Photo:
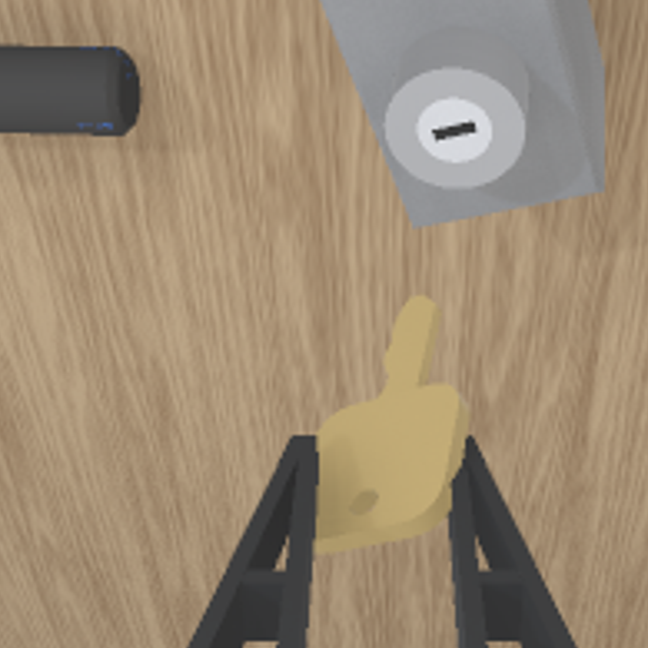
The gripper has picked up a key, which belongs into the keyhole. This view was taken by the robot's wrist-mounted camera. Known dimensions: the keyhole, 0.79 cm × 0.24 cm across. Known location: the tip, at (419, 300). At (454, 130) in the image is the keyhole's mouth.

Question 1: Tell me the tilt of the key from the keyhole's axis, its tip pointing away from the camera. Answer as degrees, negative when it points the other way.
-1
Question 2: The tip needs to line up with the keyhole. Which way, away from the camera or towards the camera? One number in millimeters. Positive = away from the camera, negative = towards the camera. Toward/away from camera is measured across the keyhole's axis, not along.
6.7
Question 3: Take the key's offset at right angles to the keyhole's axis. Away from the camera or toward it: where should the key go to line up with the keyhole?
Away from it
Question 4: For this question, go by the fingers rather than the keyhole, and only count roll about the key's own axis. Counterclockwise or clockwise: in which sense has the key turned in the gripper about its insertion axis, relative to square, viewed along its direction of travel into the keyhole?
Counterclockwise
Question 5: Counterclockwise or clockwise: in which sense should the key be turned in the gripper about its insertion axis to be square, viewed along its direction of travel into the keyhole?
Clockwise
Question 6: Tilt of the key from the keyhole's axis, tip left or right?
Right
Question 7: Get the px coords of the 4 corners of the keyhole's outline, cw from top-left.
(431, 130), (473, 120), (477, 131), (435, 140)
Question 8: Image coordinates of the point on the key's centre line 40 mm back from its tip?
(368, 519)
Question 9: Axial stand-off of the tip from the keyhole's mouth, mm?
52.8 mm
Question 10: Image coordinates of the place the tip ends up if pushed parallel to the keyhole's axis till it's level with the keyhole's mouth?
(452, 97)
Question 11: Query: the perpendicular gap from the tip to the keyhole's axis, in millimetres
6.8 mm
